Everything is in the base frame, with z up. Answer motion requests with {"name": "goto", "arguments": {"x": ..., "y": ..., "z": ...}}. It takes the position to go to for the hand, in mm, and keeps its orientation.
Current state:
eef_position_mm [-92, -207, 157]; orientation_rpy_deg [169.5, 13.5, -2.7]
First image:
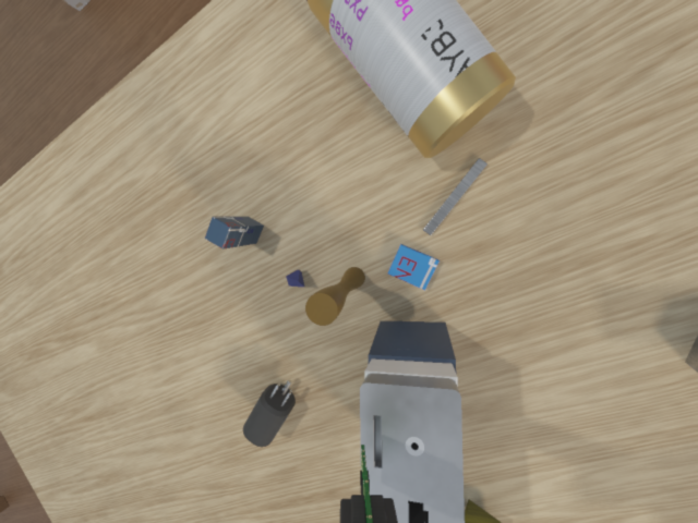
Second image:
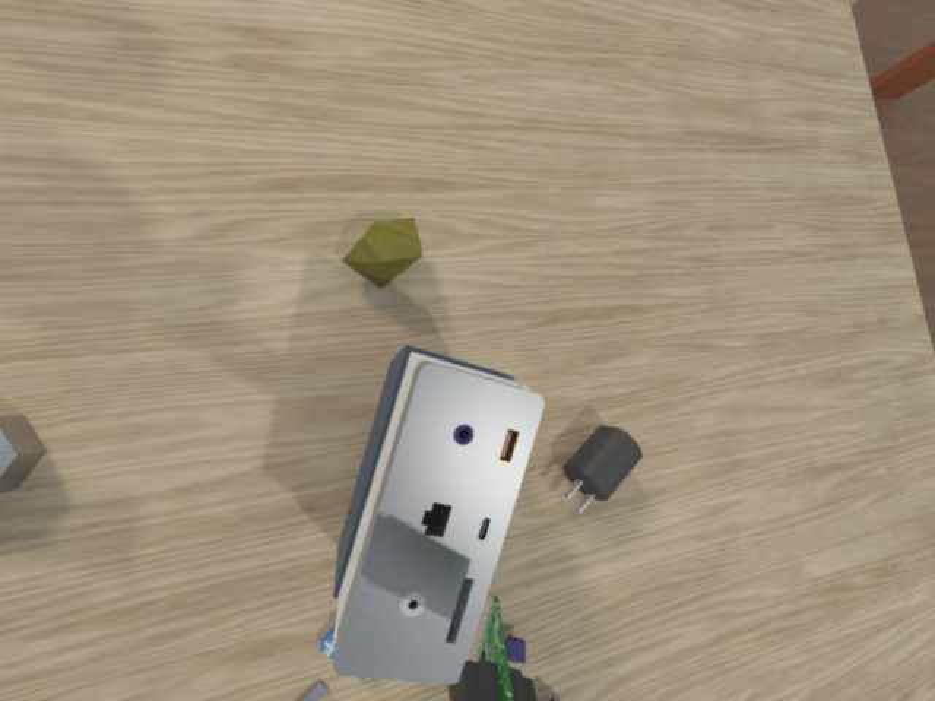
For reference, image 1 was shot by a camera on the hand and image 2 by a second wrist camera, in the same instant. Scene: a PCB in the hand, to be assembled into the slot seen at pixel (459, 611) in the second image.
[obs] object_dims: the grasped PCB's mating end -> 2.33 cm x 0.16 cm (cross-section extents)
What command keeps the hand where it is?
{"name": "goto", "arguments": {"x": -92, "y": -207, "z": 157}}
